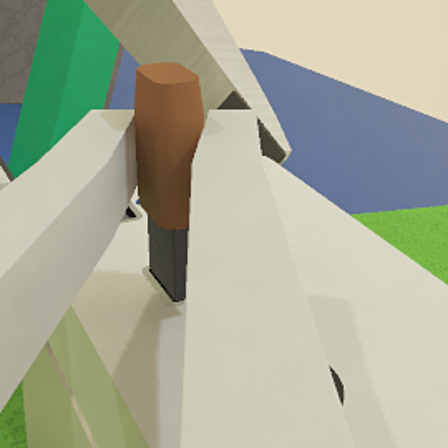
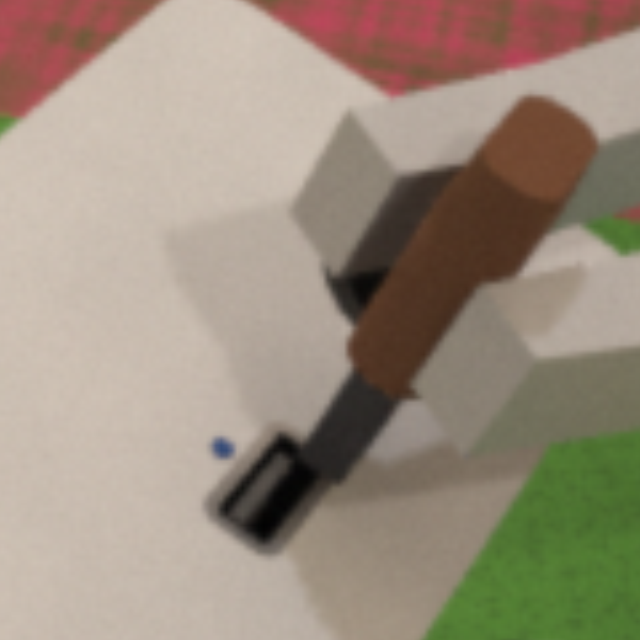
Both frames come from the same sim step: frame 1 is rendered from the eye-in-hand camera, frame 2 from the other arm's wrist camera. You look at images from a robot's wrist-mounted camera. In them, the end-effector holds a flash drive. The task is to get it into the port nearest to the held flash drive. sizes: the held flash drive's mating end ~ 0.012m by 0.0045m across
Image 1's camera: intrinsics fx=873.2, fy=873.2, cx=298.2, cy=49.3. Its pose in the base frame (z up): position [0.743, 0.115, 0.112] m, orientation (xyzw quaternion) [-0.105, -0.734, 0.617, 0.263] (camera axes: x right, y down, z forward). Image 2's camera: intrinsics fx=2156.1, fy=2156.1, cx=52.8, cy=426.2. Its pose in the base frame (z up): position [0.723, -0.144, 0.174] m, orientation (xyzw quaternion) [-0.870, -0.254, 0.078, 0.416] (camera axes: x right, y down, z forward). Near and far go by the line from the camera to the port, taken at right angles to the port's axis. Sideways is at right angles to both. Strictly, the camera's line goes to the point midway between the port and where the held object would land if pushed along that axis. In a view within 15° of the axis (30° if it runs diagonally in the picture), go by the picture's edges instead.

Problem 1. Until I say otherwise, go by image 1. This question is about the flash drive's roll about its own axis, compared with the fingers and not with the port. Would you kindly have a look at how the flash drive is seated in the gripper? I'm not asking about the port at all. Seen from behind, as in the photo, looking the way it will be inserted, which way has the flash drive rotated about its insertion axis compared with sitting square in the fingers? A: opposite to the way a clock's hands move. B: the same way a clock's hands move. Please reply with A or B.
A

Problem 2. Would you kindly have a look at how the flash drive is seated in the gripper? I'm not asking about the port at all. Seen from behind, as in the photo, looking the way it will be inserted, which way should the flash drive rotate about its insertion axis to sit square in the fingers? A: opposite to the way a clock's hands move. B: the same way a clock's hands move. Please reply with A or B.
B

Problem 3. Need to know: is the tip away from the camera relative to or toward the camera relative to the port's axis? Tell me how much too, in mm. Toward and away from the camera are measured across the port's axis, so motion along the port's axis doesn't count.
6.7 mm toward

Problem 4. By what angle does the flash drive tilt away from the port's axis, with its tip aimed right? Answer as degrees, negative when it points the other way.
0

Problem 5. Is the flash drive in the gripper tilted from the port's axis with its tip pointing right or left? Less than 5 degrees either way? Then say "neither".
neither

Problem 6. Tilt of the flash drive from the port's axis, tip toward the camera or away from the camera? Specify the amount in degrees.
0 degrees
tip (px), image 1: [174, 280]
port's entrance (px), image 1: [175, 282]
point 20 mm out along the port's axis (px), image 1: [171, 171]
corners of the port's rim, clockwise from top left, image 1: [147, 269], [176, 262], [204, 295], [173, 303]
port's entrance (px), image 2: [273, 487]
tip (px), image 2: [345, 435]
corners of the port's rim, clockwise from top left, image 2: [280, 429], [330, 464], [266, 547], [214, 510]
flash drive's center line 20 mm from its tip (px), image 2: [451, 278]
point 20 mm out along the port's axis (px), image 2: [373, 332]
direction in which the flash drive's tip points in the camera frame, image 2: [-0.32, 0.62, 0.72]
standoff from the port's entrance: 3.9 mm
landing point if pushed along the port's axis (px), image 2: [327, 462]
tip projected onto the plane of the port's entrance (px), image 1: [175, 302]

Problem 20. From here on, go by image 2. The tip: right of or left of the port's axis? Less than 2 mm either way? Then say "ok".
right

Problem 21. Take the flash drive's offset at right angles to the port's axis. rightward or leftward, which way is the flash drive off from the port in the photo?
rightward
